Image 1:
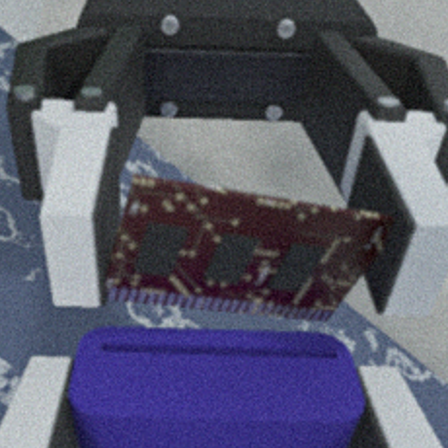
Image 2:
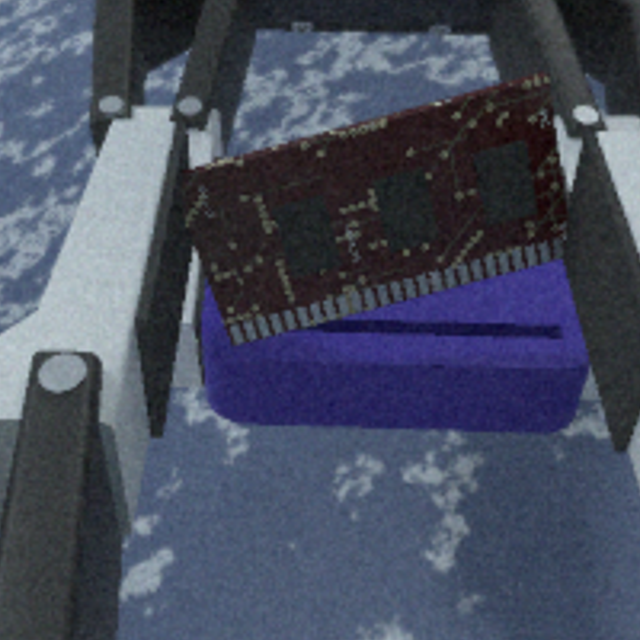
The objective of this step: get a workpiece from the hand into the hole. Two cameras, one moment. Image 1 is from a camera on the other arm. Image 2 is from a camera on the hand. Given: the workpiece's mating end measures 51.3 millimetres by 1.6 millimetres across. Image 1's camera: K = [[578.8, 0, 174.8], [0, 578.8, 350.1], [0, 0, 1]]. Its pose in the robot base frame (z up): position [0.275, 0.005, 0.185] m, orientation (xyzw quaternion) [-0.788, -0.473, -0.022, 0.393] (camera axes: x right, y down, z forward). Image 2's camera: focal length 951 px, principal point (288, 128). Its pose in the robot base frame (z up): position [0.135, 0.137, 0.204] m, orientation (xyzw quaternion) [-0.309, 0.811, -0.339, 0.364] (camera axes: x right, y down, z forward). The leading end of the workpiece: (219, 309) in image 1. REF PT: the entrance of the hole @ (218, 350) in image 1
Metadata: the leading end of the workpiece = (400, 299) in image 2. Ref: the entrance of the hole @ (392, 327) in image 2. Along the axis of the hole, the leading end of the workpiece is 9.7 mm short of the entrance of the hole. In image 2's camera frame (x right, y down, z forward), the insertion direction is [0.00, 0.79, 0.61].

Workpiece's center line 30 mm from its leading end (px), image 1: (277, 200)
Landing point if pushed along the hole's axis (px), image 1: (216, 341)
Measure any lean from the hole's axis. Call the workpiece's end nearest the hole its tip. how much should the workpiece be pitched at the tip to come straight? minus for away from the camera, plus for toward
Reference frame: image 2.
-5°
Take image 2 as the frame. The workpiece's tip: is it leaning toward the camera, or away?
toward
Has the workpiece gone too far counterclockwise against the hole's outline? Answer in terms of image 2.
Yes
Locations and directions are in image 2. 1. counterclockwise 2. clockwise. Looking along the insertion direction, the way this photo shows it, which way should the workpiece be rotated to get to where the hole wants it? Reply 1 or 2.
2
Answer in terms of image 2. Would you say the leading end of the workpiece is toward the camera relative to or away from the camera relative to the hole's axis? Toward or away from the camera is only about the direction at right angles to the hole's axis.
Toward
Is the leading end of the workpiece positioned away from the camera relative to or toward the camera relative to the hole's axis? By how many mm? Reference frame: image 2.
Toward, 2.9 mm
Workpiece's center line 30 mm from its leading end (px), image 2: (356, 126)
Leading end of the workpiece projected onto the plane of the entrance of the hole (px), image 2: (396, 342)
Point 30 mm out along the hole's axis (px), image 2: (407, 180)
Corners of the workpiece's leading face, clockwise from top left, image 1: (103, 294), (321, 316), (323, 322), (103, 300)
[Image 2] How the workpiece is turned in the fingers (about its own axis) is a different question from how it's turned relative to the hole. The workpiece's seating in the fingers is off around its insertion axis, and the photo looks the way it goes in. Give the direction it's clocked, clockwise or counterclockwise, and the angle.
counterclockwise, 8°
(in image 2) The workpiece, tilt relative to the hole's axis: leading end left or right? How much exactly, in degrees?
Right, 16 deg
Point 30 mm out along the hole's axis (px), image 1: (231, 236)
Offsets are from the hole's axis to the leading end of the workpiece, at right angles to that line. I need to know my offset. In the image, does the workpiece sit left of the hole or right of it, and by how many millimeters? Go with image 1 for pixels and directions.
Left of it, 0.8 mm
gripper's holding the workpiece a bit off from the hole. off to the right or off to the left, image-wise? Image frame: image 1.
to the left
